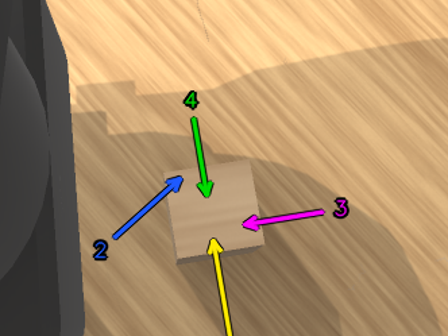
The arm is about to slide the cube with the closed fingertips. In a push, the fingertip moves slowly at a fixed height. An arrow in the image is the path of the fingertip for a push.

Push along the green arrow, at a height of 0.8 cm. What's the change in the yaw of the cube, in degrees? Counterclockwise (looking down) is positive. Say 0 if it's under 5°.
0
